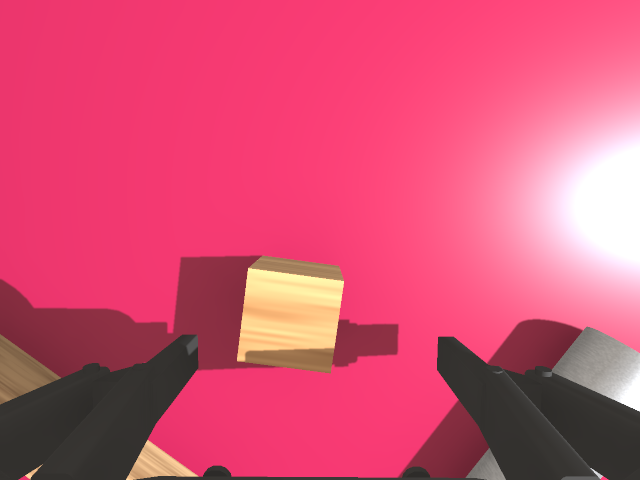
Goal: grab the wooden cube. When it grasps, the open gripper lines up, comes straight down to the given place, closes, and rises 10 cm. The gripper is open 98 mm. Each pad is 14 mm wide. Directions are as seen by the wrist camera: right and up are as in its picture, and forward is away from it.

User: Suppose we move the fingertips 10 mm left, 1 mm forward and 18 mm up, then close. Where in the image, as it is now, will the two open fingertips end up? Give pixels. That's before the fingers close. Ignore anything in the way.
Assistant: (173, 307) and (412, 309)

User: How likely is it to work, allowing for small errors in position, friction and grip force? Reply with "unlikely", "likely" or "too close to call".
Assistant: likely
